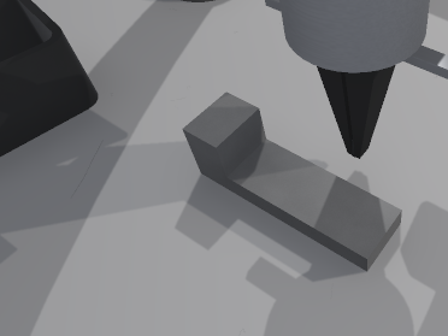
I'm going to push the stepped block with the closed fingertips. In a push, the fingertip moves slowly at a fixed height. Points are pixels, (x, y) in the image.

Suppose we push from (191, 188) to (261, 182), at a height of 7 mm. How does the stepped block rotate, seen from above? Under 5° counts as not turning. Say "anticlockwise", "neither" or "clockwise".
clockwise
